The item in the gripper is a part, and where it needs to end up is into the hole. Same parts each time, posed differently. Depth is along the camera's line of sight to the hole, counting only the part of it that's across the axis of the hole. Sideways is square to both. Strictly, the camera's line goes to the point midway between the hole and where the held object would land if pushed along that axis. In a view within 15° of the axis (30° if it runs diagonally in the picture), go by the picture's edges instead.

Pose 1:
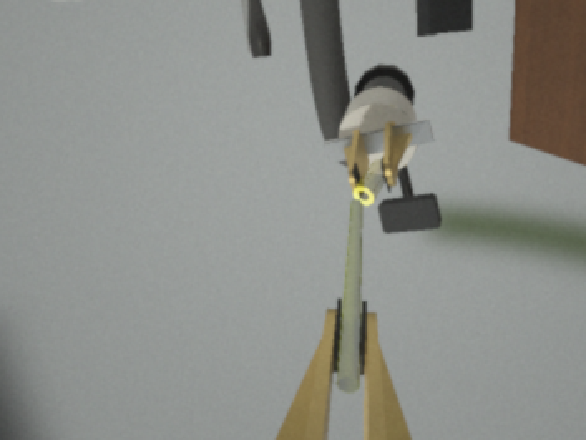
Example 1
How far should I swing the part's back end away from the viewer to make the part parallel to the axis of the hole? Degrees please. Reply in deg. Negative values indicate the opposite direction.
20
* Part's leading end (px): (356, 204)
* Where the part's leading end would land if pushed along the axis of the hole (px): (364, 192)
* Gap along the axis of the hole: 13.4 mm

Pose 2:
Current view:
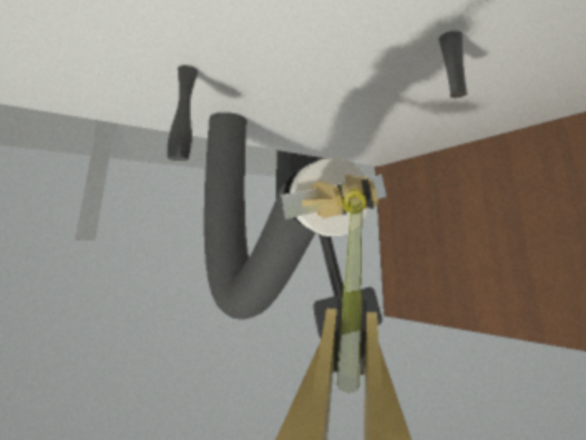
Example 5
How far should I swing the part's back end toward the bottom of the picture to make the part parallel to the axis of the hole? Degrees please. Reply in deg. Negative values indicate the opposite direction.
-24
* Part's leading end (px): (356, 204)
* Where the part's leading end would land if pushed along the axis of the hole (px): (356, 202)
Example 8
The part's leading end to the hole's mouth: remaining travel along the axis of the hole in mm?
Can't tell exactly from nearly end-on: about 3 to 29 mm. A side view would settle it.

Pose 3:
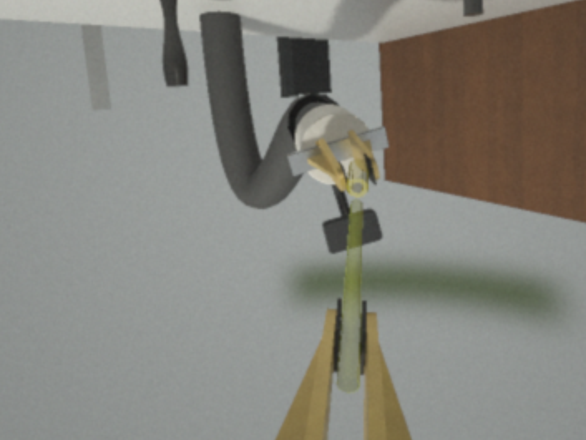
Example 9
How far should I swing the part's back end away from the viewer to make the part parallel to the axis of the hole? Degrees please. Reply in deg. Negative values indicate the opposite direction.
0
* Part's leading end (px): (356, 204)
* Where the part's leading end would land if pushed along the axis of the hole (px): (357, 187)
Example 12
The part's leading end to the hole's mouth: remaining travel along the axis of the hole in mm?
Can't tell exactly at this size: about 17 to 44 mm. A closer look would help.

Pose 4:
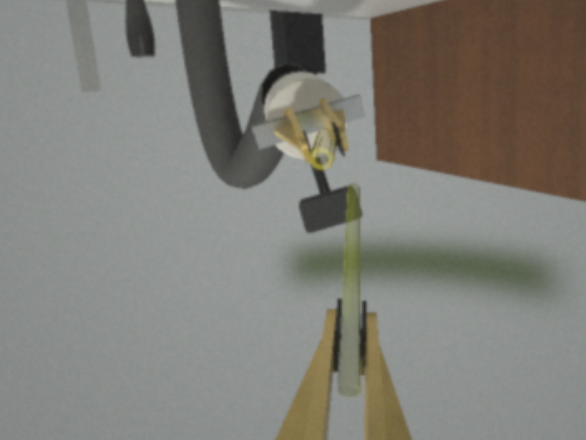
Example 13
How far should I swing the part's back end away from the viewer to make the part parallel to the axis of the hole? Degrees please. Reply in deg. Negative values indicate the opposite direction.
-4
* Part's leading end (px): (353, 187)
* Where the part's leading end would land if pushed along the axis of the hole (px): (353, 185)
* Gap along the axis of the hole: 3.6 mm

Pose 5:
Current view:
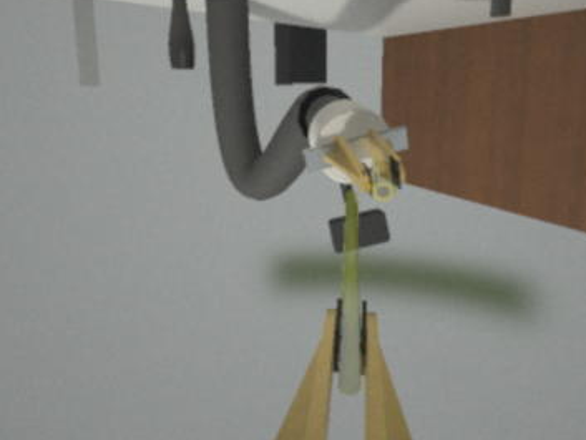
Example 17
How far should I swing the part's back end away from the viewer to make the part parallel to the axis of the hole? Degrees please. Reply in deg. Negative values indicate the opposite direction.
-3
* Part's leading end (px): (352, 195)
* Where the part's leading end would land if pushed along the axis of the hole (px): (352, 186)
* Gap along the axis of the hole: 11.6 mm

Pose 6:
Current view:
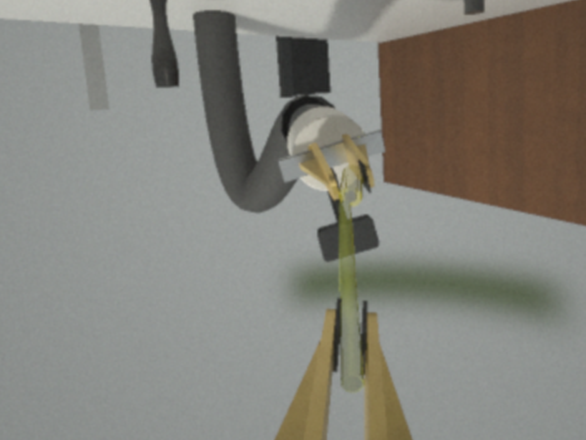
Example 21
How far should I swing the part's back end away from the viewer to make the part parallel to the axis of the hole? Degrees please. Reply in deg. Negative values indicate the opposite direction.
1
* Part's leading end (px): (345, 205)
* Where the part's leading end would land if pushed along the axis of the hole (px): (345, 200)
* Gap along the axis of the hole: 7.0 mm
